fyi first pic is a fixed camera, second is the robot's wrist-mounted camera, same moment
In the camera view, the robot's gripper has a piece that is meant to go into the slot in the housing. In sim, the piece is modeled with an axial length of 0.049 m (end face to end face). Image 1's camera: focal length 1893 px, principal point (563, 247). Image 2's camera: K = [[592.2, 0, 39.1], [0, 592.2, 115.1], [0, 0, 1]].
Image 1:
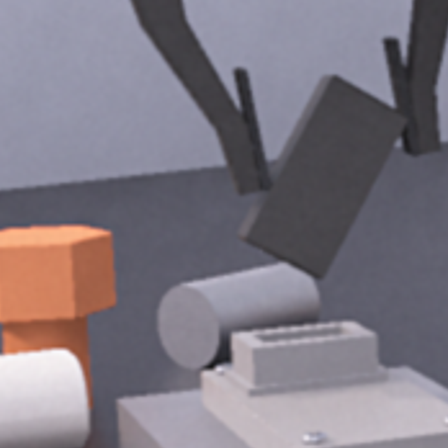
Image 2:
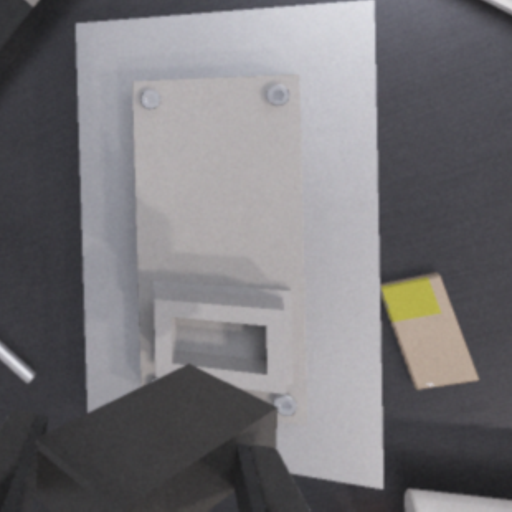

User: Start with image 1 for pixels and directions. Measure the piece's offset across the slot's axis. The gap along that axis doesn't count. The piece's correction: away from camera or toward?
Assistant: Toward the camera.
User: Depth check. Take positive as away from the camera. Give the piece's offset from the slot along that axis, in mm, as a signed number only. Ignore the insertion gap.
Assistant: +5
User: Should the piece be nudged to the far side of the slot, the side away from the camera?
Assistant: No
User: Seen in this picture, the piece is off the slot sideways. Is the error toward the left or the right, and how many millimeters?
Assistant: Toward the left, 6 mm
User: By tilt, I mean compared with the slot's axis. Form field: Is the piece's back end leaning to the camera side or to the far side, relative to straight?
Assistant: The back end leans 10° to the far side.
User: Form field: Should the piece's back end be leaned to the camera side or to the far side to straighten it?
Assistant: The back end should be leaned 10° to the camera side.
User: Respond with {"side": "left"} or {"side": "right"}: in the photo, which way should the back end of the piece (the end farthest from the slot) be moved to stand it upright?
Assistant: {"side": "left"}
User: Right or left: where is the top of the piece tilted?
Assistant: right
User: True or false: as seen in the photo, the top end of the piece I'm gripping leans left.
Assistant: False
